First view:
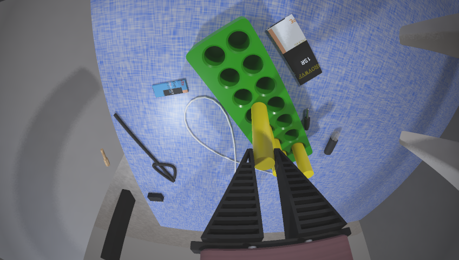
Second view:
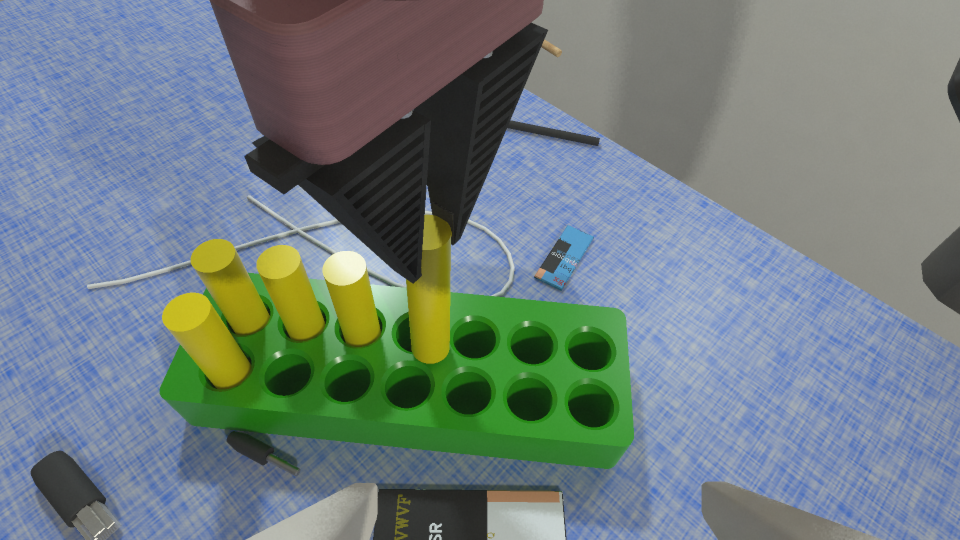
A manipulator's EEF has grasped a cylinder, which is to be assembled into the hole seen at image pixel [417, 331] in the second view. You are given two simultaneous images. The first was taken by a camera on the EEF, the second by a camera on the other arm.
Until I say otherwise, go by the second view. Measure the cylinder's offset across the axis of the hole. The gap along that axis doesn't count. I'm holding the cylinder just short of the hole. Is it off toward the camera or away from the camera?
It's off toward the camera.

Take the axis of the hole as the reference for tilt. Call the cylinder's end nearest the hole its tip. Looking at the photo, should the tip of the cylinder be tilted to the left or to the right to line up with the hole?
To the right.

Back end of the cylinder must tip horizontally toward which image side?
Left

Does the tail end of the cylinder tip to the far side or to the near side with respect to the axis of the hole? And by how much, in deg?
4 degrees to the far side

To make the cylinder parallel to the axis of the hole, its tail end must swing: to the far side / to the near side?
Near side

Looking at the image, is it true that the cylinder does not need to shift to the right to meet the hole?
Yes

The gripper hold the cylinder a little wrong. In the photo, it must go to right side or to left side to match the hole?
Left side
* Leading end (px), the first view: [258, 108]
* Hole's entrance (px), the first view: [255, 115]
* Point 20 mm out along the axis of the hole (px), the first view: [257, 126]
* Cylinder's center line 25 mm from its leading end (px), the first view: [260, 122]
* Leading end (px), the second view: [430, 347]
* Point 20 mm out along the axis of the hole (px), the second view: [414, 310]
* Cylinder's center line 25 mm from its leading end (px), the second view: [429, 317]
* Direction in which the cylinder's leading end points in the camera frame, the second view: [-0.05, 0.64, 0.76]
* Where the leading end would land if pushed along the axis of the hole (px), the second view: [430, 349]
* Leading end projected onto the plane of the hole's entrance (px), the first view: [258, 107]

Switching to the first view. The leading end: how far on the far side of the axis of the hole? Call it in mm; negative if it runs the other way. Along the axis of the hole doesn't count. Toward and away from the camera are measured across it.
-10.5

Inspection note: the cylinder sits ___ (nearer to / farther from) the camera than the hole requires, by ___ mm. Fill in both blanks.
Nearer to, 10.5 mm
